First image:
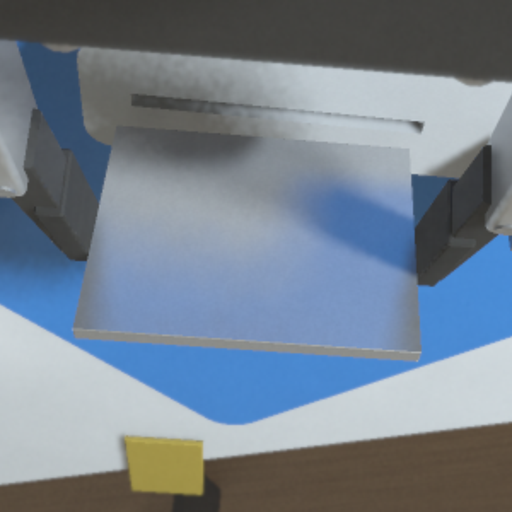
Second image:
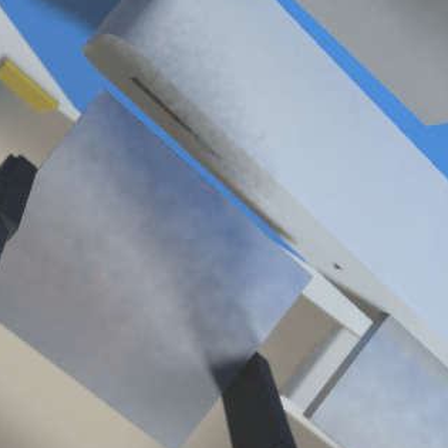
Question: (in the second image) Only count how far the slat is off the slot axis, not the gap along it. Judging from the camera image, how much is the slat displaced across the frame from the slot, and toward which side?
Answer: 4 mm toward the left

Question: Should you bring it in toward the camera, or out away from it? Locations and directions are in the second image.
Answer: In toward the camera
